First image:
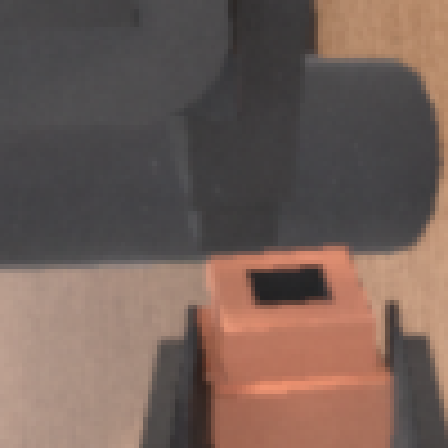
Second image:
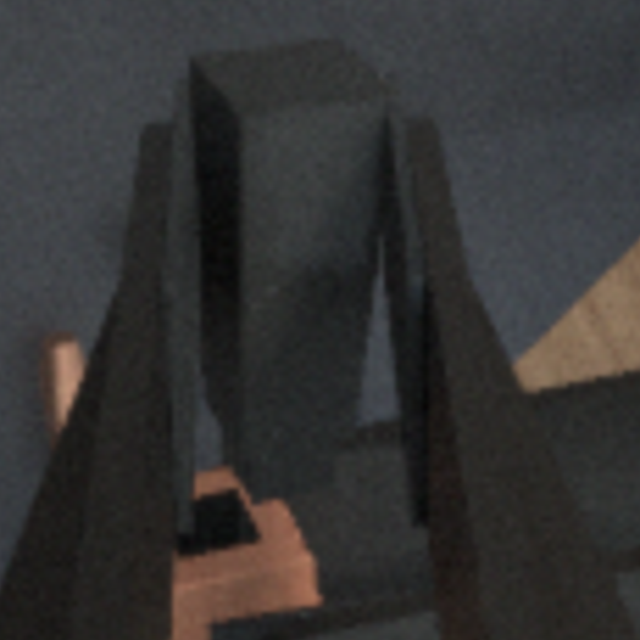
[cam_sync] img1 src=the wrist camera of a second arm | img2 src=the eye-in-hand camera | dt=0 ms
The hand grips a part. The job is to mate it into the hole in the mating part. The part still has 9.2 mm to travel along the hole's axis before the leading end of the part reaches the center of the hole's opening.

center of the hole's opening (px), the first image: [289, 285]
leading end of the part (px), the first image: [231, 231]
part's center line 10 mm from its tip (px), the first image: [231, 141]
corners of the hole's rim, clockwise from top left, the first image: [245, 269], [321, 263], [334, 301], [255, 307]
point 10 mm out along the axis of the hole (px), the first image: [288, 199]
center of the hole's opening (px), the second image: [209, 522]
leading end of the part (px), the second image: [275, 473]
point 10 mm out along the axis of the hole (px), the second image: [207, 434]
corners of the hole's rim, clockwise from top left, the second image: [156, 505], [237, 487], [264, 541], [179, 560]
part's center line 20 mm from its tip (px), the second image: [284, 278]
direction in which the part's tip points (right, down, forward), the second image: [-0.04, 0.95, 0.31]
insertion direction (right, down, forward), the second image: [0.01, 0.94, 0.34]
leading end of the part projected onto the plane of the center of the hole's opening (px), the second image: [276, 555]
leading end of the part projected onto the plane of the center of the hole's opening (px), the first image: [233, 311]

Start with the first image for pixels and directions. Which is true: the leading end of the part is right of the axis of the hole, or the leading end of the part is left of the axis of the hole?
left

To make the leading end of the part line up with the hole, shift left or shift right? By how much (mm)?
6 mm right

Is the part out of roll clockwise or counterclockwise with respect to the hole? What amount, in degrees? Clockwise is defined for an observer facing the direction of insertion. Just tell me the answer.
4° counterclockwise

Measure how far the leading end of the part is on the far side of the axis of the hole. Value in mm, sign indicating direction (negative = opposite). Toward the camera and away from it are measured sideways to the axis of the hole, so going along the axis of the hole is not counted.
-5

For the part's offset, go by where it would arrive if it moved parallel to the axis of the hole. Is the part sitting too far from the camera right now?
No

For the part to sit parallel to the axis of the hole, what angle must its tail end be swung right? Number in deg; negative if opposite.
-2

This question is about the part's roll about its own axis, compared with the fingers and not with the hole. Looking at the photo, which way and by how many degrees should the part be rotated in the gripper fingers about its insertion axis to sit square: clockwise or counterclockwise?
clockwise, 22°

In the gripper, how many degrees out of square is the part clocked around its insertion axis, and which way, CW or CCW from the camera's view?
22° CCW

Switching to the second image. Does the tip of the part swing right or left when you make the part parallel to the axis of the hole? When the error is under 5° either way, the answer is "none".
none

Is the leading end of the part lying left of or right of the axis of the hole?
right
